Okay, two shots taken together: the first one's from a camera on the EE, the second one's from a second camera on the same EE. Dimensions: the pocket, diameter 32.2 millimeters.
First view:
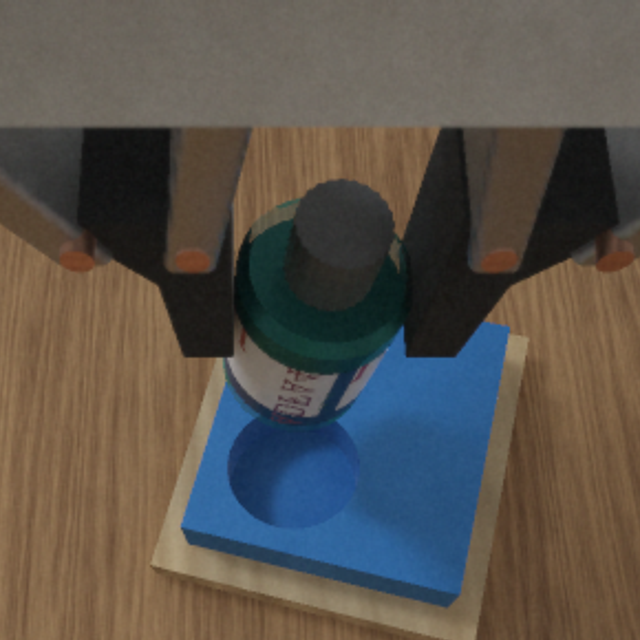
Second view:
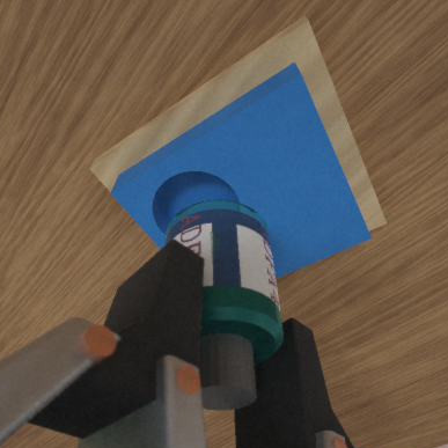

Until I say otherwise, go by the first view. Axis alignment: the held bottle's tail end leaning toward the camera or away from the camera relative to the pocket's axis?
toward
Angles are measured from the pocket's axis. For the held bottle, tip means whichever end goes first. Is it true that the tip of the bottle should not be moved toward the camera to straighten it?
No
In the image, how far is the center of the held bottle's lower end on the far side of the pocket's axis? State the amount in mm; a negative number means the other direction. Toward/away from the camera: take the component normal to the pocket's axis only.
11.7
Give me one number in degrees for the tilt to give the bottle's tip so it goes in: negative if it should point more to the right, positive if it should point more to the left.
-9°
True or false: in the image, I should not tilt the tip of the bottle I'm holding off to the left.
True
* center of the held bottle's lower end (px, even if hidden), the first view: (292, 368)
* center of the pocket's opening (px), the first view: (293, 466)
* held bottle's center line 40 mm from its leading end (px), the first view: (331, 261)
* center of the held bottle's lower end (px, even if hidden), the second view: (217, 234)
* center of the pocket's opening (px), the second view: (196, 212)
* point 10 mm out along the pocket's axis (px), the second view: (194, 227)
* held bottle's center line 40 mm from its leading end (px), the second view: (220, 358)
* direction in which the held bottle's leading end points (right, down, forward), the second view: [-0.01, -0.79, 0.61]
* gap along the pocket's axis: 25.8 mm
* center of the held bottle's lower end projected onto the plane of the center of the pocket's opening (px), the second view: (218, 191)
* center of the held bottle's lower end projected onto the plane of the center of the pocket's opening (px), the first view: (292, 422)
